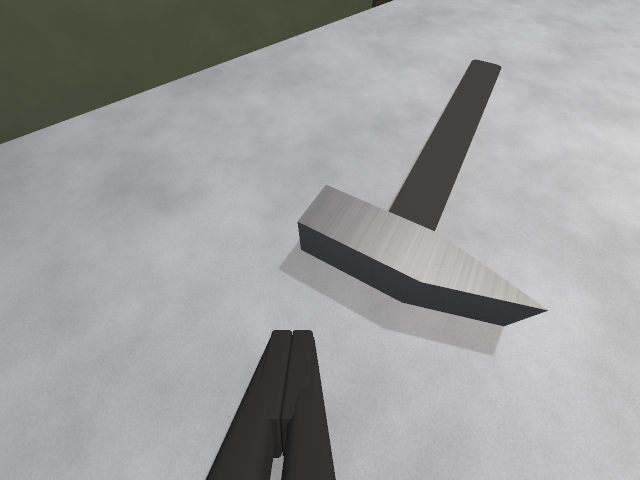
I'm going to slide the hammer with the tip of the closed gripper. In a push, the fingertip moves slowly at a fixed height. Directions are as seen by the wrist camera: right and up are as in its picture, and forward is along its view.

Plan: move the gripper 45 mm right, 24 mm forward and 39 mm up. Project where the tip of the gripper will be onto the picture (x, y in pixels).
[388, 246]

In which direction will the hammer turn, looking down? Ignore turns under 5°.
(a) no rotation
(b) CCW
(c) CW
a
